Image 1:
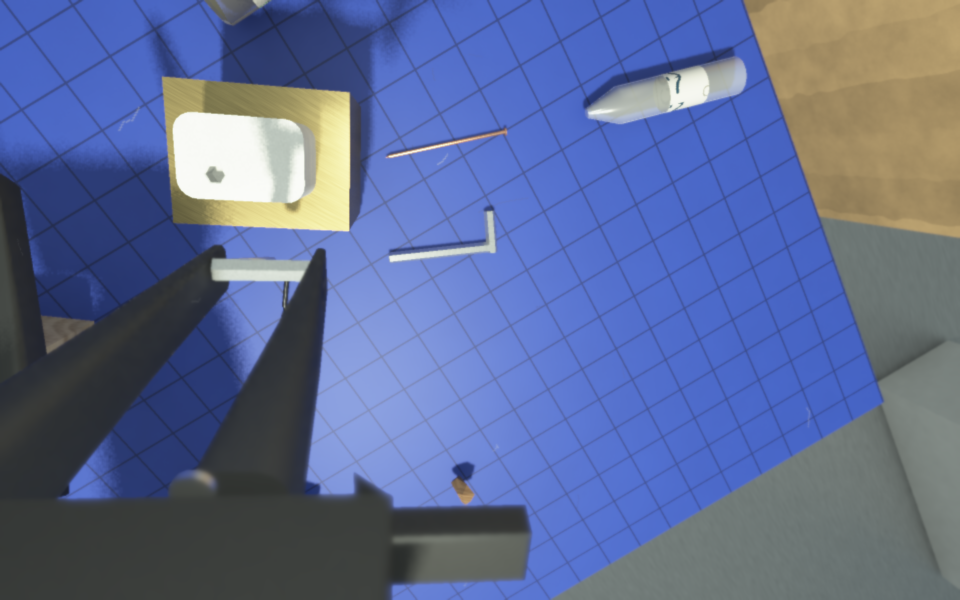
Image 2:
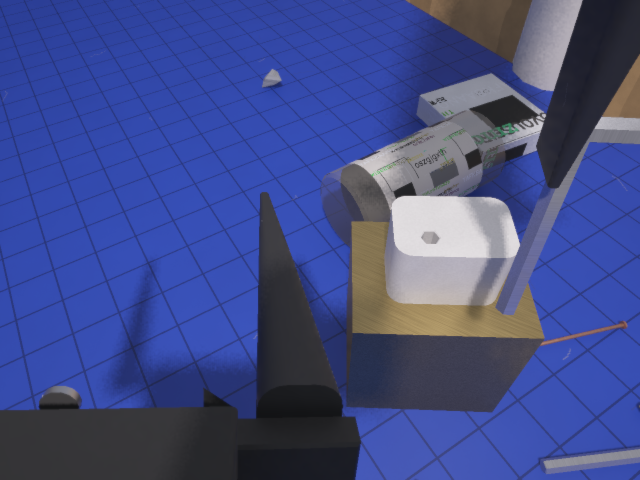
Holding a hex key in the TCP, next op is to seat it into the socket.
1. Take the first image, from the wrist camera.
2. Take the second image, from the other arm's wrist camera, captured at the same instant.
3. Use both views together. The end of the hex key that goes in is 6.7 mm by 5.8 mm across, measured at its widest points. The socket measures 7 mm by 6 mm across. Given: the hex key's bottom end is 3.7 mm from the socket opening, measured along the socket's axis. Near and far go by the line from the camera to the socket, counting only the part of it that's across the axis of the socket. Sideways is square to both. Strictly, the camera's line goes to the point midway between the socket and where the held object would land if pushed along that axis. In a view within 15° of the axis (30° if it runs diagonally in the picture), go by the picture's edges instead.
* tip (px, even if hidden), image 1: (270, 264)
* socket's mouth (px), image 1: (214, 174)
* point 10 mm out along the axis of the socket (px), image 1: (205, 175)
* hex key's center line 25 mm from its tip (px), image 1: (256, 265)
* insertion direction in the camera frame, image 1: [-0.15, -0.26, 0.95]
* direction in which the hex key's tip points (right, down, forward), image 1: [-0.19, -0.09, 0.98]
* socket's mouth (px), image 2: (430, 236)
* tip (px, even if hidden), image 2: (505, 308)
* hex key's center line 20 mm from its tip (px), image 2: (524, 262)
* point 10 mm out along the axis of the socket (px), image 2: (435, 218)
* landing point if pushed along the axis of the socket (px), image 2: (502, 314)
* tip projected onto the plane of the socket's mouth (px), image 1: (272, 262)
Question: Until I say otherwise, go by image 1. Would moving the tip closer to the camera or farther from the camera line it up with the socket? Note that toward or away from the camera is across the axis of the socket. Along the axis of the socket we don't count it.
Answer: farther
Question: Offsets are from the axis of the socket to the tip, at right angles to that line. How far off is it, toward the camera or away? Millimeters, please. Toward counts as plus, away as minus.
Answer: +2.8 mm
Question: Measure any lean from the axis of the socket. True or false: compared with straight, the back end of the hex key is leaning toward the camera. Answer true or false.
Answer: true
